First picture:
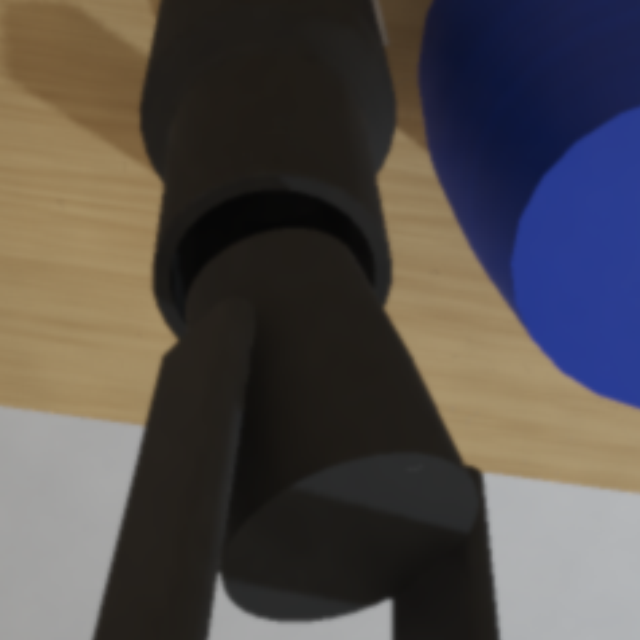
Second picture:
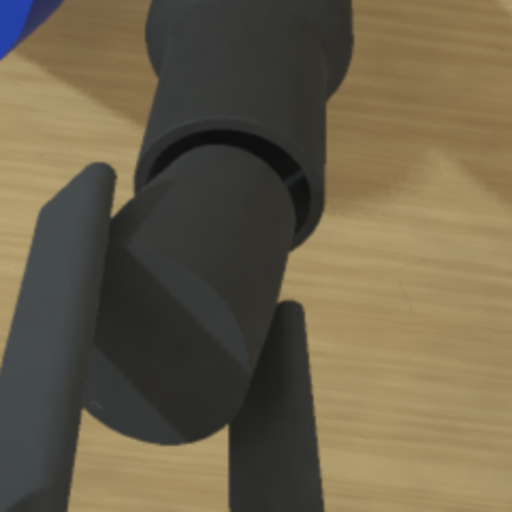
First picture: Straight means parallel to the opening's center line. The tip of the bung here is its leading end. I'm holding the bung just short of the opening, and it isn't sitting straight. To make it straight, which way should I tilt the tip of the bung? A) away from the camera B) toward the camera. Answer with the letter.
A
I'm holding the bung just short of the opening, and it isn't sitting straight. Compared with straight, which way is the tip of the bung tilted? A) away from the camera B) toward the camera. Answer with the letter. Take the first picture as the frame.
B
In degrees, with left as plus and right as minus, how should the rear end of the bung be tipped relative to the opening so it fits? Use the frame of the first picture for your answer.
+12°
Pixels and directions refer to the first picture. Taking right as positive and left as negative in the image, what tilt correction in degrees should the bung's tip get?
12°
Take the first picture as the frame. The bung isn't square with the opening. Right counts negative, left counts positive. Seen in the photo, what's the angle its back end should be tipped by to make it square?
12°
